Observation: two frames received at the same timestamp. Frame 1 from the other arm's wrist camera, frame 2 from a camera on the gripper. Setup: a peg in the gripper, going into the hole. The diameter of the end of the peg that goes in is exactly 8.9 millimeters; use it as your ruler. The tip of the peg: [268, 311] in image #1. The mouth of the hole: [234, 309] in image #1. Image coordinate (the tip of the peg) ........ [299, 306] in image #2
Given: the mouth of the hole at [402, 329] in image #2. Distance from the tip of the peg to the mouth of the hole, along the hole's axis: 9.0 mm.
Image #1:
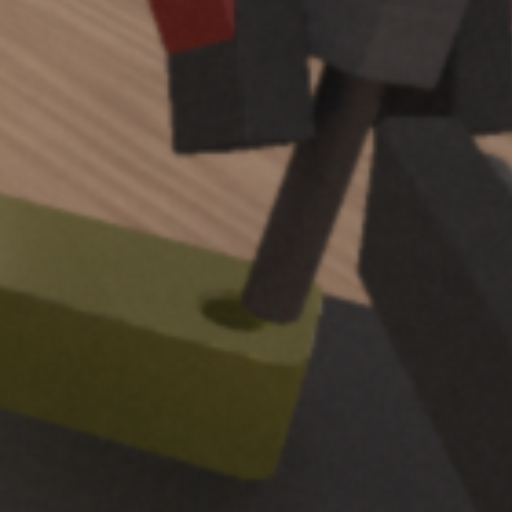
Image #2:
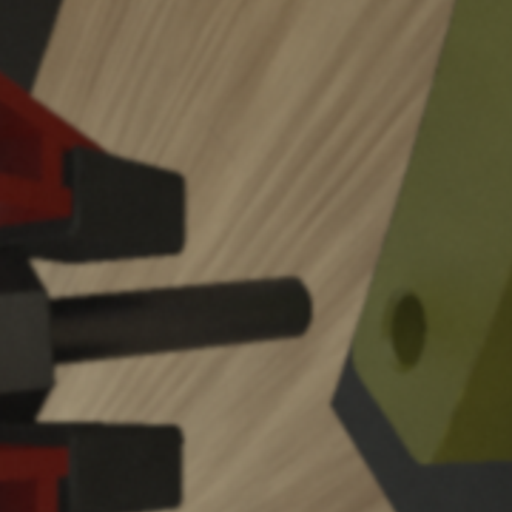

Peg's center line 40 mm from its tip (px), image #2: [24, 334]
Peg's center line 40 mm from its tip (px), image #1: [363, 50]
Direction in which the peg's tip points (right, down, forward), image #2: [0.94, -0.10, 0.33]
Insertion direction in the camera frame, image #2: [0.97, 0.02, 0.26]

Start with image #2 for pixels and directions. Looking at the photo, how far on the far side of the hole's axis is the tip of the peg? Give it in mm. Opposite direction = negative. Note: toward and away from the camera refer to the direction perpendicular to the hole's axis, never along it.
13.4

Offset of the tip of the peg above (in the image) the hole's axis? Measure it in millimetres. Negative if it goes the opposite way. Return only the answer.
2.7

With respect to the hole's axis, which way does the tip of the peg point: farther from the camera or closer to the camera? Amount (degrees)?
Farther, 5°
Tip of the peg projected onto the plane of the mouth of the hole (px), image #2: [355, 308]
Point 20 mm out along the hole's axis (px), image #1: [266, 195]
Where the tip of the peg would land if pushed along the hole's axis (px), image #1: [253, 362]
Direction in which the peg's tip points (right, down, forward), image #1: [-0.22, 0.88, 0.42]

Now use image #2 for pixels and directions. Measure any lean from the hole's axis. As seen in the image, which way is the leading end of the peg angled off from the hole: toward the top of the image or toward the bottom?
top

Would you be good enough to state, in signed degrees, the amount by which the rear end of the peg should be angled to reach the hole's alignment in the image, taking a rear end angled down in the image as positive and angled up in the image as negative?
-7°
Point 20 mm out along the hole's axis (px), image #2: [266, 325]

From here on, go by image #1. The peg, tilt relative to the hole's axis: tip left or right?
Left

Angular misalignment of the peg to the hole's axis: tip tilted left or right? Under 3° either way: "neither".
Left
